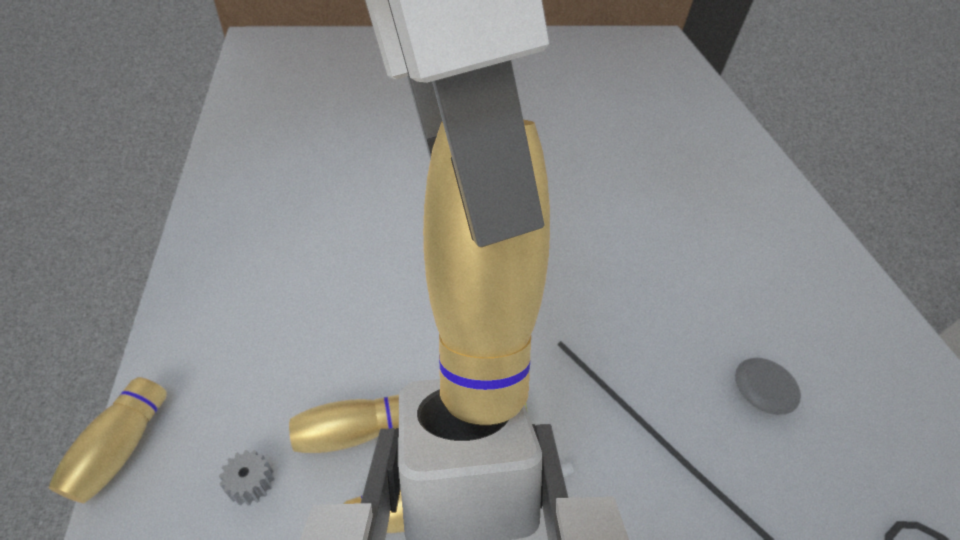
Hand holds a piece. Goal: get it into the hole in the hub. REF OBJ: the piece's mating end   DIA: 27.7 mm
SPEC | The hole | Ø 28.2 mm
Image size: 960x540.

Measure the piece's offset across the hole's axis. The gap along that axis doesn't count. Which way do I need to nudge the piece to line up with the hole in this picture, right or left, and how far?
Left, 6 mm

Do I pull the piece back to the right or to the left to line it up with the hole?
left

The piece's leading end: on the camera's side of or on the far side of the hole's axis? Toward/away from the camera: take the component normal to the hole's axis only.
Camera's side

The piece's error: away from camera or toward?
Toward the camera.

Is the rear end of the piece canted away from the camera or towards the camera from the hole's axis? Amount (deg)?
0°

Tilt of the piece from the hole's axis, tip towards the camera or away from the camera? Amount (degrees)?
0°

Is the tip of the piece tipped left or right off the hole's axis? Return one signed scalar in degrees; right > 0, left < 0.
-1

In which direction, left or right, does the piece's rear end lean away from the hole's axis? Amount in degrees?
1° right
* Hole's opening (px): (464, 410)
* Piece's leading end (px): (484, 400)
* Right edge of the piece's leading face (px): (522, 399)
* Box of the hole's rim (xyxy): [420, 385, 508, 438]
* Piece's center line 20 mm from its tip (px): (484, 344)
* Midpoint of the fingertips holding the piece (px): (486, 213)
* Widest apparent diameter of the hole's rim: 88 px
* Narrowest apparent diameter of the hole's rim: 53 px
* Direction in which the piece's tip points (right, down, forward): [-0.01, 0.93, 0.36]
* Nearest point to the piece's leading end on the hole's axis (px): (463, 399)
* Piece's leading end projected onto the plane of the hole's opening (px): (484, 411)
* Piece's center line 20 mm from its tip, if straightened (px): (483, 344)
